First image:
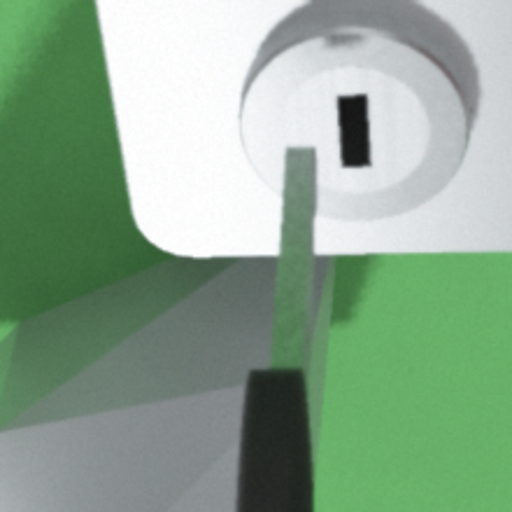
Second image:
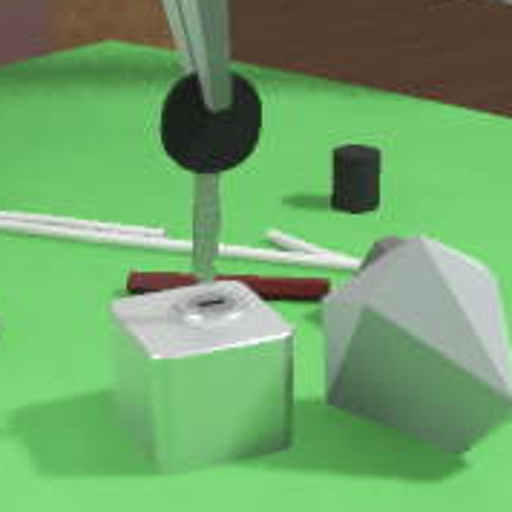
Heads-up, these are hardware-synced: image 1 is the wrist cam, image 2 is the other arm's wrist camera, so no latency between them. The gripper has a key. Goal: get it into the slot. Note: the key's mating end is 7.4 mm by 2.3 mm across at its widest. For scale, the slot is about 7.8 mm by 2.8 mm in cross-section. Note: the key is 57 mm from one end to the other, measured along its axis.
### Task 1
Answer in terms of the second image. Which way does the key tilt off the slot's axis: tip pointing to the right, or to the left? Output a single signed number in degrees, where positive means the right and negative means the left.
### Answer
-3
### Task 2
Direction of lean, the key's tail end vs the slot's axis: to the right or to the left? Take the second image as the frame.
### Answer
Right
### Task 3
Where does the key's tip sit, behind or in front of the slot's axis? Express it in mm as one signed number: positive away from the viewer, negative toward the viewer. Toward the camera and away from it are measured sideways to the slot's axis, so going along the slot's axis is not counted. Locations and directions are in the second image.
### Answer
-4.8
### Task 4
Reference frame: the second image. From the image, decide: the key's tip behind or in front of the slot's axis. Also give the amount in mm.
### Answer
In front, 4.8 mm
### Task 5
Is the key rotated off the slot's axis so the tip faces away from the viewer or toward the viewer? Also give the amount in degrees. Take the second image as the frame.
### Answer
Toward, 1°
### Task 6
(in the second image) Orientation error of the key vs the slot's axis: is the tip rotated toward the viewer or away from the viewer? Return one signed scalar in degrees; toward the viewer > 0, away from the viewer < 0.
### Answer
+1
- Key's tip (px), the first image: (303, 157)
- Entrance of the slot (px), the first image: (354, 131)
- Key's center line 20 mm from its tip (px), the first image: (293, 324)
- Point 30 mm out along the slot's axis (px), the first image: (343, 362)
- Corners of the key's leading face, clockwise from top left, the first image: (288, 147), (316, 146), (317, 167), (290, 167)
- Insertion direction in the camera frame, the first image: [0.00, -0.75, 0.66]
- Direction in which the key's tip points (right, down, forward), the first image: [-0.01, -0.78, 0.62]
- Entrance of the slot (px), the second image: (211, 303)
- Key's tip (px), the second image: (205, 283)
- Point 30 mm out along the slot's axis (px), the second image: (209, 198)
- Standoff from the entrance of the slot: 7.9 mm
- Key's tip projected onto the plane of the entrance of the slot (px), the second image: (206, 310)
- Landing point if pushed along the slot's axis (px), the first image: (307, 102)
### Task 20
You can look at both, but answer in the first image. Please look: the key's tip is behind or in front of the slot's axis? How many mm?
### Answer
In front, 2.7 mm
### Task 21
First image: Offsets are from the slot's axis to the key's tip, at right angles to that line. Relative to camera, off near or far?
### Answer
Near
